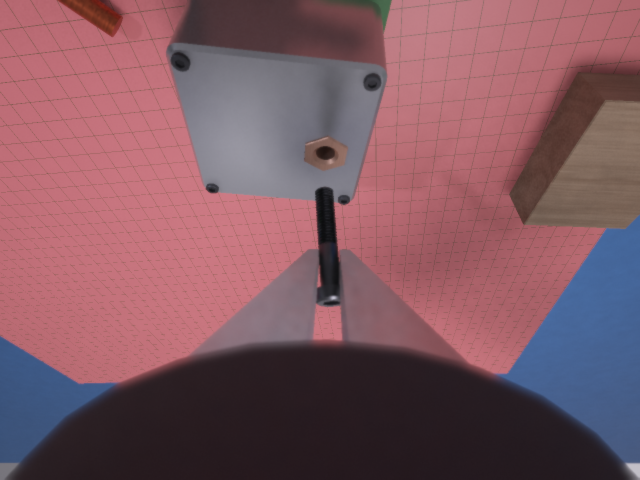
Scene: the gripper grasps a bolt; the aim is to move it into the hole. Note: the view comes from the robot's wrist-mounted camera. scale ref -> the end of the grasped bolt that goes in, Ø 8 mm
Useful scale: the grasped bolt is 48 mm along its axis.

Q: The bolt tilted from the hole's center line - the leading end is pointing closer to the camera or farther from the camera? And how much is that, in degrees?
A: closer, 6.6°

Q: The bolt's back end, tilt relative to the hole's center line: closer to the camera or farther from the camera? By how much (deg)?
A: farther, 6.6°

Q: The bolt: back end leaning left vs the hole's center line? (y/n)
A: no

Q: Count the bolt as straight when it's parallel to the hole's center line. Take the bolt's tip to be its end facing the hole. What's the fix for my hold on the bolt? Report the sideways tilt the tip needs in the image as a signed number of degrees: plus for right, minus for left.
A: 5.5°

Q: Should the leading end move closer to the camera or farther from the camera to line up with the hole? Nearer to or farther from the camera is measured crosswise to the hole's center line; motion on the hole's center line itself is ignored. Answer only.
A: closer

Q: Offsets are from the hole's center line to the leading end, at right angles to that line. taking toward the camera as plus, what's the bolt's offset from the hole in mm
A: -3.0 mm

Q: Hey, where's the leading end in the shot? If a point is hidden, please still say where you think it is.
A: (324, 191)

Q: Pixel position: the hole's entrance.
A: (325, 155)

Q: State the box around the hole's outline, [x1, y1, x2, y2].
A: [315, 148, 335, 162]

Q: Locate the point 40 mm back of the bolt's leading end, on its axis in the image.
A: (330, 281)

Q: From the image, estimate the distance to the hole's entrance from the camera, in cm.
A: 16.6 cm

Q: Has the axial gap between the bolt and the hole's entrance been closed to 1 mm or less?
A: no

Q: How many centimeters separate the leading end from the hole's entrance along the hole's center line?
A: 1.77 cm

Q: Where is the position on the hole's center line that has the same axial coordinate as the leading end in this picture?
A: (324, 186)

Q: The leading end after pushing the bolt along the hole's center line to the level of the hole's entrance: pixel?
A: (325, 160)

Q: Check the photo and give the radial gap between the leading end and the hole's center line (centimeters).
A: 0.30 cm
